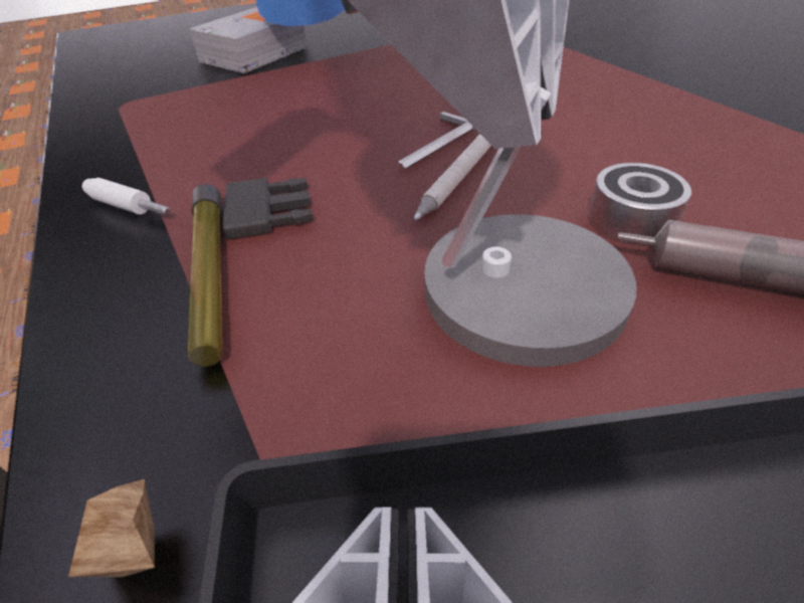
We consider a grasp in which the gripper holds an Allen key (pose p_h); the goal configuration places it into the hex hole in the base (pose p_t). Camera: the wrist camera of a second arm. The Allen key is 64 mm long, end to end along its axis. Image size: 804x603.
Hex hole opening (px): [497, 254]
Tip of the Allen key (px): [448, 263]
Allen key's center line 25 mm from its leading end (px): [478, 206]
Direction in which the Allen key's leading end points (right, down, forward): [-0.32, 0.66, 0.68]
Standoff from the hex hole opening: 3.7 mm
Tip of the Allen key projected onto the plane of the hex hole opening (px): [448, 271]
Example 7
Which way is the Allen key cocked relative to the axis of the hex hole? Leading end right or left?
Left
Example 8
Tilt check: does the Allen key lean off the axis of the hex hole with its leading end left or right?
Left
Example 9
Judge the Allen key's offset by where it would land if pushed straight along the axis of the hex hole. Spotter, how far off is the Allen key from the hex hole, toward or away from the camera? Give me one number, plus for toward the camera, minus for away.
+11.4 mm
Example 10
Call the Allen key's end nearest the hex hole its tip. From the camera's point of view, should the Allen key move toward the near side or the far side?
Toward the far side.
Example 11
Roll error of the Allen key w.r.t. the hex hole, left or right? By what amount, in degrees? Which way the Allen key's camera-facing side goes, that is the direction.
13° right
